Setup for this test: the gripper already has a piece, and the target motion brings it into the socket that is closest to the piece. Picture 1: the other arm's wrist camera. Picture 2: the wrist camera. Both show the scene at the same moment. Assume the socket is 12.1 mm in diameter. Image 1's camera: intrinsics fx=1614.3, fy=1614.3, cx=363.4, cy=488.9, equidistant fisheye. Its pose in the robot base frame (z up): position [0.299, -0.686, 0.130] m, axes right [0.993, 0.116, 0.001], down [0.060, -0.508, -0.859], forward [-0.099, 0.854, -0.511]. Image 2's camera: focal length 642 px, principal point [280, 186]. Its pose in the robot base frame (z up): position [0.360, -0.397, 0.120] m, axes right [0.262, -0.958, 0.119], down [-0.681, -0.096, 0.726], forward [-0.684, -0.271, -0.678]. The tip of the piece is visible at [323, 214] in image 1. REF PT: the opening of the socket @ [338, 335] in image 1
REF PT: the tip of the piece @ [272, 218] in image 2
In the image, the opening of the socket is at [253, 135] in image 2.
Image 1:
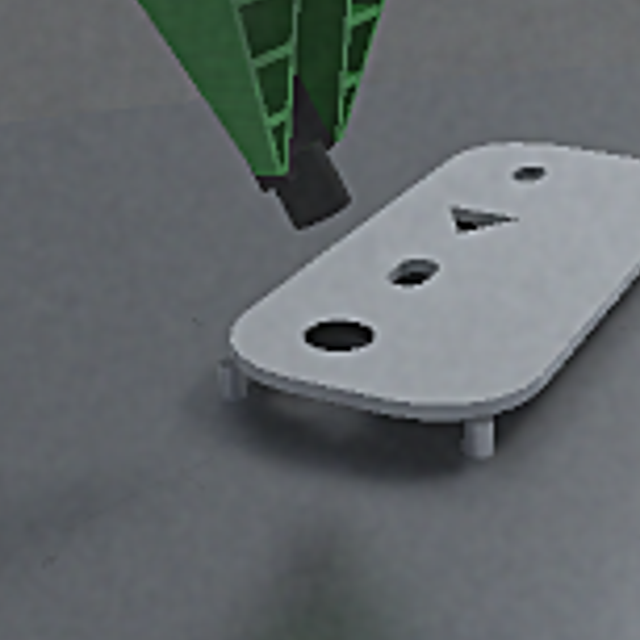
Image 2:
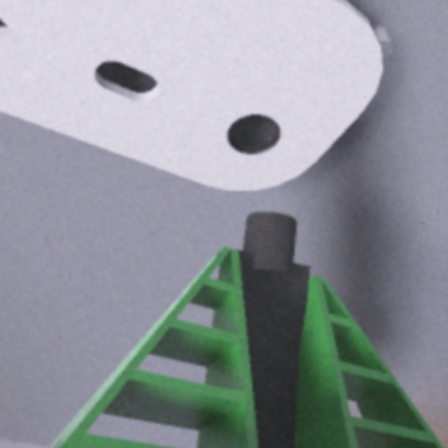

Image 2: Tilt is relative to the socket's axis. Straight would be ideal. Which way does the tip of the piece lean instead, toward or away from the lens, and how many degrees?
Toward the lens, 24°

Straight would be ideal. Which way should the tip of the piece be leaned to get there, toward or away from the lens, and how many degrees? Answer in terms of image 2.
Away from the lens, 24°

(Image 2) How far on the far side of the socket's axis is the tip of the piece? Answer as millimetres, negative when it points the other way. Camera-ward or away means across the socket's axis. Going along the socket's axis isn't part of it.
2.8

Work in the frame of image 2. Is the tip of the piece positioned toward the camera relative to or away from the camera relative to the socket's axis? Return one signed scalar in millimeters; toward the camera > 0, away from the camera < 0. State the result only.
-2.8

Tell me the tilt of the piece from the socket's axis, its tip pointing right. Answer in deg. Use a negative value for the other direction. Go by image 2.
14
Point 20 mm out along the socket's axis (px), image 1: [337, 229]
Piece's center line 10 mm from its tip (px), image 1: [296, 162]
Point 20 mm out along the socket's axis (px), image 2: [262, 198]
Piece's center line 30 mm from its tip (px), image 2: [256, 365]
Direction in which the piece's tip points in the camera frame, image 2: [0.10, -0.94, 0.32]
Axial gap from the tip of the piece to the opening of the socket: 23.5 mm
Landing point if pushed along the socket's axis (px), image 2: [261, 143]
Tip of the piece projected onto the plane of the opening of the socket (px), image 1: [324, 340]

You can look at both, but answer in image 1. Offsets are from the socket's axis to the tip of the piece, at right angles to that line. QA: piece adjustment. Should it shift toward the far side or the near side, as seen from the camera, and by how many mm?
Far side, 1.9 mm

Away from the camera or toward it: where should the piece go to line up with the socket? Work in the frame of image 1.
Away from it
